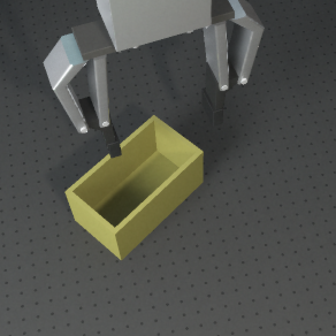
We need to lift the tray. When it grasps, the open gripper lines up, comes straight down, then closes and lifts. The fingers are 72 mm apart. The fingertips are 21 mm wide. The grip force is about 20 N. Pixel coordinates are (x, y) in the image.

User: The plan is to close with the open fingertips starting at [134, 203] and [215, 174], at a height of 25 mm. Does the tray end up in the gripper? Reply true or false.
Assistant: true
